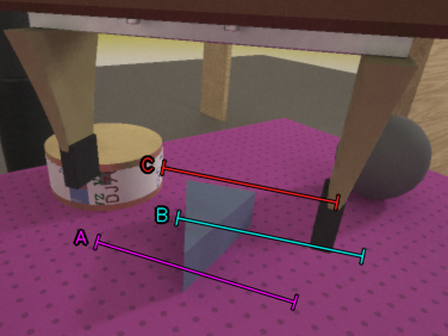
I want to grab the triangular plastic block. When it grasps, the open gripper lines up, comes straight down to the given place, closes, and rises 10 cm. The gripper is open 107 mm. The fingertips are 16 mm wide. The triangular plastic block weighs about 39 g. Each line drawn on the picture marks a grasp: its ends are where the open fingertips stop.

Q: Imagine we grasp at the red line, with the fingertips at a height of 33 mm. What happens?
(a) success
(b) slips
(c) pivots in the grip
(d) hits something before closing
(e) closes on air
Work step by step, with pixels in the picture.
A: Open fingertips: (163, 167) and (337, 202)
Way in: clear.
Between the pads: nothing. They close 8 mm short of it.
Answer: e
